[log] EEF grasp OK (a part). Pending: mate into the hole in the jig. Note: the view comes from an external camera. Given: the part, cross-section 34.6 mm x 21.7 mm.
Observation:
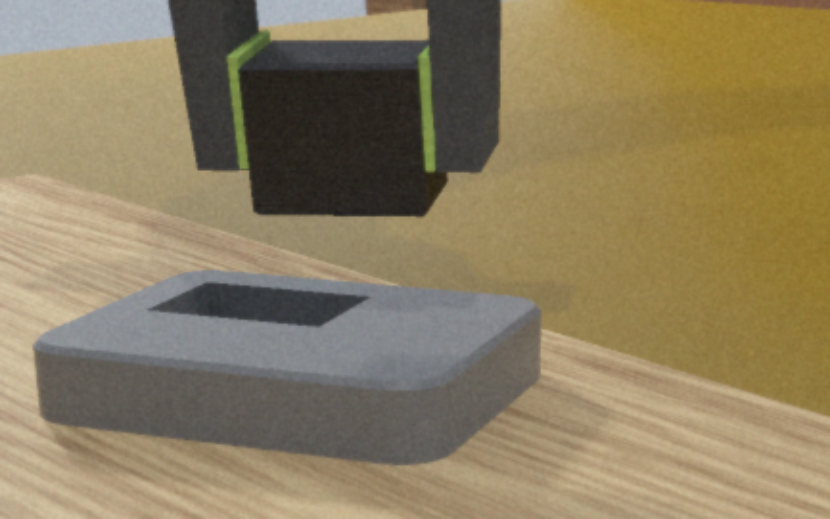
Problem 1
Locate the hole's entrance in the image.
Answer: (260, 303)
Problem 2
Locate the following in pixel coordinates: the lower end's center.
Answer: (352, 200)
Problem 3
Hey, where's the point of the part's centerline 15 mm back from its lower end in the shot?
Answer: (346, 125)
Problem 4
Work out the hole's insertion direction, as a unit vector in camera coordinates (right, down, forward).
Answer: [0.00, 0.92, 0.38]
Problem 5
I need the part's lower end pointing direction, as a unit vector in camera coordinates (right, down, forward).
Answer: [0.04, 0.88, 0.47]
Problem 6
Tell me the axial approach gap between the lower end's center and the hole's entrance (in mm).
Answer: 23 mm
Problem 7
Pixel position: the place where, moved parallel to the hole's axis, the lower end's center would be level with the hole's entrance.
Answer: (356, 311)
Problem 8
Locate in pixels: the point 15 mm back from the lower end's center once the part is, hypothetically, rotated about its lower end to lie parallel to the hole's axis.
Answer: (350, 124)
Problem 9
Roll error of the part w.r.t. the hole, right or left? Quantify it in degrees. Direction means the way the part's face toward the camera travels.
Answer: Right, 10.2°
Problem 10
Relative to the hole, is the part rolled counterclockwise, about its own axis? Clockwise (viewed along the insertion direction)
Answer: Yes
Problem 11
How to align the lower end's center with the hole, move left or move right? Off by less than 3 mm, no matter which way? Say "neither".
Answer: Left
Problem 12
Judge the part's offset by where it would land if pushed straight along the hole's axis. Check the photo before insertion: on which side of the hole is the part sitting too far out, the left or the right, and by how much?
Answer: The right, 20 mm
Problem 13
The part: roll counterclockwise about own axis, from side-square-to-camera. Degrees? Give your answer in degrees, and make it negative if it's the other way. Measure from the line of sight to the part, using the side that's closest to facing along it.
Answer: -14.9
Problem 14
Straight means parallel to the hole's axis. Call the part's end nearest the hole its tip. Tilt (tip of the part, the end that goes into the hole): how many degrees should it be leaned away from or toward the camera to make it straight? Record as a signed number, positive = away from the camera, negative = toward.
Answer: -5.6°
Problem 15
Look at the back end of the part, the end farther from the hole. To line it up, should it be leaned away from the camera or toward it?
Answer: Away
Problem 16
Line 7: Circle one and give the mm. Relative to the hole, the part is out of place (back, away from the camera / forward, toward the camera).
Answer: Forward, toward the camera, 9 mm
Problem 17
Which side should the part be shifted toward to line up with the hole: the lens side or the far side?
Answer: the far side
